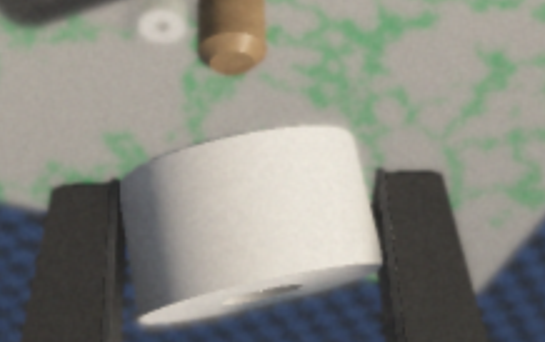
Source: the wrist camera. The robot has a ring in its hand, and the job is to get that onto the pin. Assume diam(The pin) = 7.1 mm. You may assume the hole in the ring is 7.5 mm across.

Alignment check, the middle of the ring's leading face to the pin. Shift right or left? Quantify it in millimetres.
left, 0.2 mm

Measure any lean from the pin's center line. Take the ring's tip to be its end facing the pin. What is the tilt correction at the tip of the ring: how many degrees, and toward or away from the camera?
16° away from the camera

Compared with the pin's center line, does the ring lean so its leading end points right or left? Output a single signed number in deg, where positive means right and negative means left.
-10

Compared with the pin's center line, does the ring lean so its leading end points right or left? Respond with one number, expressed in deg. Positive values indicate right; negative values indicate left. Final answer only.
-10
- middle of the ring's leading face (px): (236, 160)
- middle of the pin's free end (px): (232, 63)
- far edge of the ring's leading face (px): (231, 185)
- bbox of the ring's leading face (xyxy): [117, 123, 351, 194]
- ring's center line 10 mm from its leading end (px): (257, 269)
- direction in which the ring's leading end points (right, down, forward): [-0.21, -0.88, 0.42]
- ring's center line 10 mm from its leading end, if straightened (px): (238, 262)
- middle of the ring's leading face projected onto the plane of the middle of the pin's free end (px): (234, 71)
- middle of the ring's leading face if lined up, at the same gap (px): (234, 153)
